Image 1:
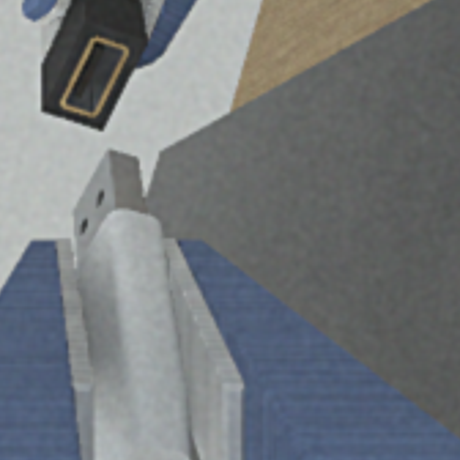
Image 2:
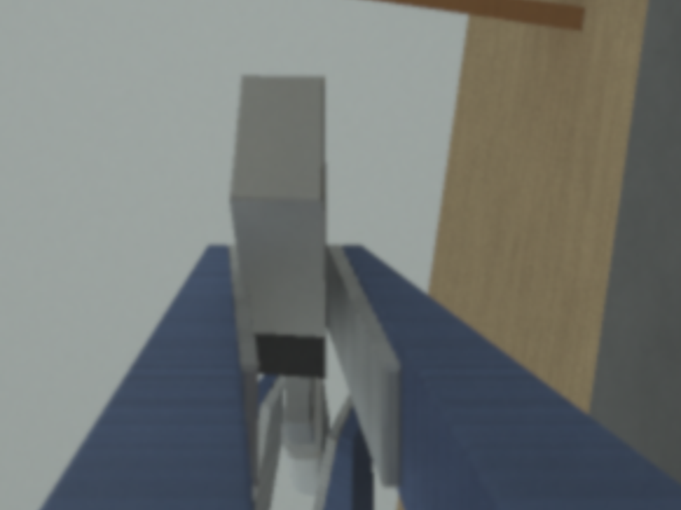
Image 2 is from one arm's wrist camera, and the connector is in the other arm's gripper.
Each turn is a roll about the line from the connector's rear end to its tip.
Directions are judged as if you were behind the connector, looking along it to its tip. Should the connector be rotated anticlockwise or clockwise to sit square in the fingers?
anticlockwise

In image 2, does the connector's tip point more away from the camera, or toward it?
toward
